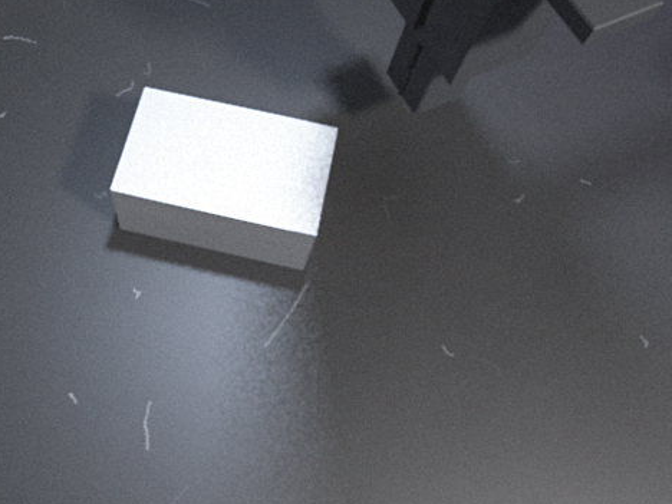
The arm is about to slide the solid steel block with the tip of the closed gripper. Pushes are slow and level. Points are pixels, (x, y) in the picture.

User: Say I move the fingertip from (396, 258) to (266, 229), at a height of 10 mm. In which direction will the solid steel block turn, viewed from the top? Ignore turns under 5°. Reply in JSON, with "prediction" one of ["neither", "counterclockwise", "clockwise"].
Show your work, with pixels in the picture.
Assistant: In the picture, it goes mostly left.
The center of mass is at (225, 180). Projected to the push's height, it's at (224, 186).
The push's line passes below the center of mass.
Pushing left, below the center of mass, turns it clockwise.
Answer: {"prediction": "clockwise"}
